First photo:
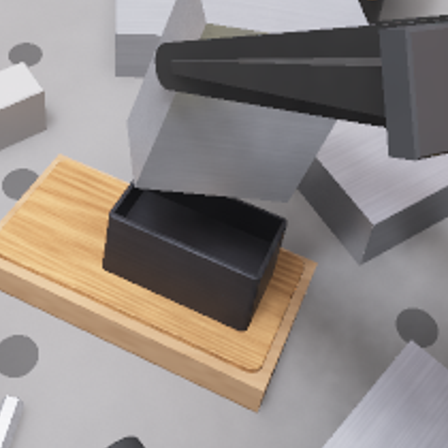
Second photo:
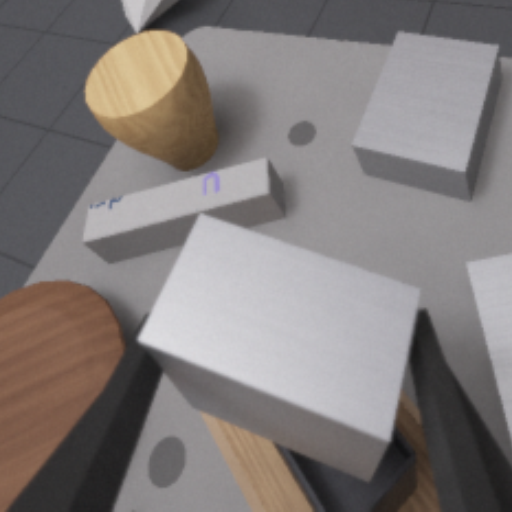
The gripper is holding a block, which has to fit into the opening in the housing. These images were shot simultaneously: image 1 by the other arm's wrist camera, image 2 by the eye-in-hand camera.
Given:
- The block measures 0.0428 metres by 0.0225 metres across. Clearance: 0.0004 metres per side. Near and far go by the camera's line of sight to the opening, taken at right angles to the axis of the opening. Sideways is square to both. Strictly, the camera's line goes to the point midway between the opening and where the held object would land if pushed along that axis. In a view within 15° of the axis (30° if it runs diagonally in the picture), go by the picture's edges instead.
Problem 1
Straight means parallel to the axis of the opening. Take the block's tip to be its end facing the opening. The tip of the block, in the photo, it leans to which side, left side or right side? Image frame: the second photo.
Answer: left

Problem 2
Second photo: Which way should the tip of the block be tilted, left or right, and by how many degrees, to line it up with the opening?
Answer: Right, 2.5 degrees

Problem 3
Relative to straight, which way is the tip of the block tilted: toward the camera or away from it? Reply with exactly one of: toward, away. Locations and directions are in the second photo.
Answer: away

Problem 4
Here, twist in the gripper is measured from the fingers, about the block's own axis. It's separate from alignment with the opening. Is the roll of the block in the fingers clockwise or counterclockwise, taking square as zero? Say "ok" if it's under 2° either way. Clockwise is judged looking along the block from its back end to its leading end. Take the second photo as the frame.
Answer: Clockwise

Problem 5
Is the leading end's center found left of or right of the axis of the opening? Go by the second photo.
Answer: Left

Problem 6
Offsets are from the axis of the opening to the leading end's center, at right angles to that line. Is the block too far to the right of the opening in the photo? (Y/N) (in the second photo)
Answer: N

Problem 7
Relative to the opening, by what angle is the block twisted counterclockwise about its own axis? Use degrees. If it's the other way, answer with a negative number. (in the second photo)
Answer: 32.9
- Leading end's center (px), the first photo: (206, 161)
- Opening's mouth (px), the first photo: (199, 216)
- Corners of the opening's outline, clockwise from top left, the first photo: (148, 164), (283, 220), (256, 275), (113, 212)
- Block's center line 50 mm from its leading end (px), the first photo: (274, 25)
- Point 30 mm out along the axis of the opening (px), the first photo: (216, 137)
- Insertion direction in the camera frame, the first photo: [-0.14, 0.84, 0.53]
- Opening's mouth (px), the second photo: (321, 413)
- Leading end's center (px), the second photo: (295, 387)
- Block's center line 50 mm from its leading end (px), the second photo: (285, 325)
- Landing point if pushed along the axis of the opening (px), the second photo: (308, 425)
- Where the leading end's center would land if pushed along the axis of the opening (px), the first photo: (193, 226)

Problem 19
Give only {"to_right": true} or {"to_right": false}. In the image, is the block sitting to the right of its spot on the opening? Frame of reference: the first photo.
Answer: {"to_right": false}

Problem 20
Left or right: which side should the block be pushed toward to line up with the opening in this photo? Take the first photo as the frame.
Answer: right
